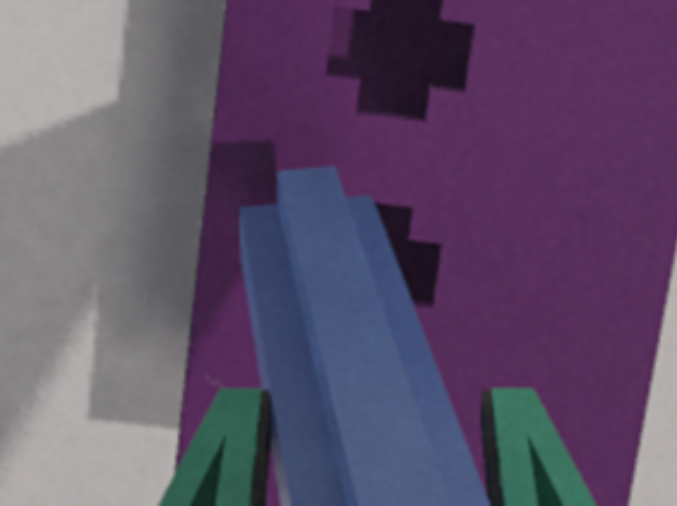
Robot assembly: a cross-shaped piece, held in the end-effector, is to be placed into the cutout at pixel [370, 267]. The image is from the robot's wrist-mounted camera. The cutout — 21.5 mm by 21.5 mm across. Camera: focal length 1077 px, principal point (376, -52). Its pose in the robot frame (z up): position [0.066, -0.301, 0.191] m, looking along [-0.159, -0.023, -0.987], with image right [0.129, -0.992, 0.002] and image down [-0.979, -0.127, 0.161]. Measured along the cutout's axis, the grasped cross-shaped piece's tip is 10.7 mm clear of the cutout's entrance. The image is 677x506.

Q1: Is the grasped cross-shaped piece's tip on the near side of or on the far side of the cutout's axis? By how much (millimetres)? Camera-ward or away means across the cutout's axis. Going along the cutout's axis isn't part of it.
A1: 11.6 mm to the near side
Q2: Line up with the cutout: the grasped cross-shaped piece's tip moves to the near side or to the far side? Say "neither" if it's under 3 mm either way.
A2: far side
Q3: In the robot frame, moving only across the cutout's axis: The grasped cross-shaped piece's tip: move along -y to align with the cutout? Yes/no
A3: yes
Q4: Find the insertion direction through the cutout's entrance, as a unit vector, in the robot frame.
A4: [0.00, 0.00, -1.00]
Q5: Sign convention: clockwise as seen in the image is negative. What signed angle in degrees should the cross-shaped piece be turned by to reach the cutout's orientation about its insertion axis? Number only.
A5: -7
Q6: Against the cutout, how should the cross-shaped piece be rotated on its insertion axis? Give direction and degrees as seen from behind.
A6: Clockwise 7°
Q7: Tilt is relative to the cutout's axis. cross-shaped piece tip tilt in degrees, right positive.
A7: -13
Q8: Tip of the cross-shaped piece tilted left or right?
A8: Left
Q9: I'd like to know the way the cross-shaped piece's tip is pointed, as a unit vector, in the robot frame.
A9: [0.15, 0.23, -0.96]
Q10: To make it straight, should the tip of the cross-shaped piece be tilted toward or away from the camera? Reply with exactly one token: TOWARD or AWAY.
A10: AWAY
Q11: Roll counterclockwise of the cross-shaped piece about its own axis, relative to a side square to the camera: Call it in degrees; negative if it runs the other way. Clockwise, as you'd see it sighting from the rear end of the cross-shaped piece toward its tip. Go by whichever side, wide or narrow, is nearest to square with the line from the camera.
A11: -13
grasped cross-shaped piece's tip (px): (304, 221)
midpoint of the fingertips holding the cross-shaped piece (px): (376, 402)
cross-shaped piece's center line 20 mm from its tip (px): (328, 309)
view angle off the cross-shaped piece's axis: 34°
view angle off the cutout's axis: 26°
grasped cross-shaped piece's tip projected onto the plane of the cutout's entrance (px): (309, 193)
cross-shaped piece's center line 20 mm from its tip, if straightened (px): (294, 286)
